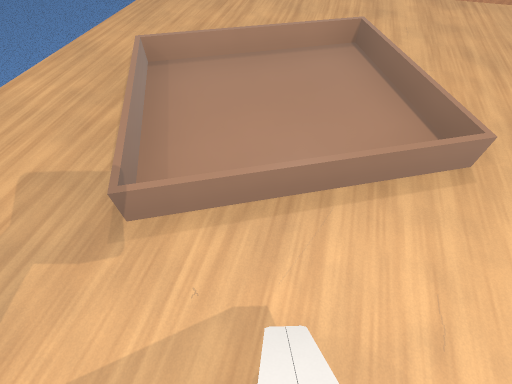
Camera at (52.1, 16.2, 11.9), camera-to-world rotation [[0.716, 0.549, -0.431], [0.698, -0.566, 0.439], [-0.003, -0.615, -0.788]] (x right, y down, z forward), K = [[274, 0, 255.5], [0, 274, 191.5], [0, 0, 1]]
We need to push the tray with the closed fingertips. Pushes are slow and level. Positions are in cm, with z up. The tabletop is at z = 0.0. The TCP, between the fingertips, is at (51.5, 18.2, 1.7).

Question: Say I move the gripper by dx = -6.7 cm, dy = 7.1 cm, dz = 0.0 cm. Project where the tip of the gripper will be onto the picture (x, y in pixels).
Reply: (276, 138)

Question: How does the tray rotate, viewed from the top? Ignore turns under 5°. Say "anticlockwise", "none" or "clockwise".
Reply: none
